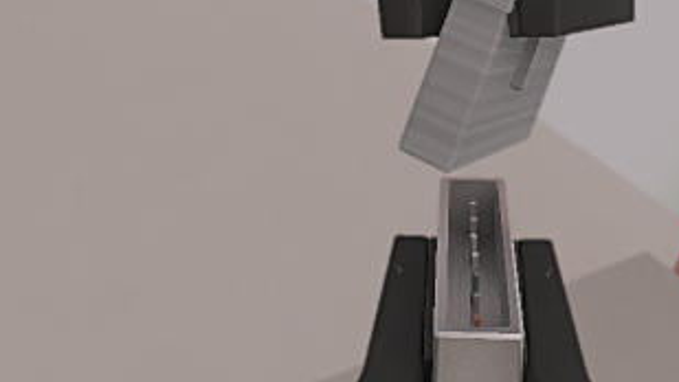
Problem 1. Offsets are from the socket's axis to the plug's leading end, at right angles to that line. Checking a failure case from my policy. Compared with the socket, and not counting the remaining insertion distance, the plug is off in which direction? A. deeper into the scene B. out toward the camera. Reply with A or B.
A
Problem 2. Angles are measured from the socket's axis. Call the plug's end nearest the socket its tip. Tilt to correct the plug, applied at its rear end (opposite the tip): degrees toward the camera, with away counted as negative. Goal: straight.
11°
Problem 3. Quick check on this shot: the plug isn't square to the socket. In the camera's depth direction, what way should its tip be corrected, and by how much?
Away from the camera, 11°
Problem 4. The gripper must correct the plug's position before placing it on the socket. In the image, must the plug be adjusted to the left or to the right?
To the right
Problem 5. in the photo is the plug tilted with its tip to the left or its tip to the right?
left
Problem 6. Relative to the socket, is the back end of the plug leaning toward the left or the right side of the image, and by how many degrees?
Toward the right side, 18 degrees
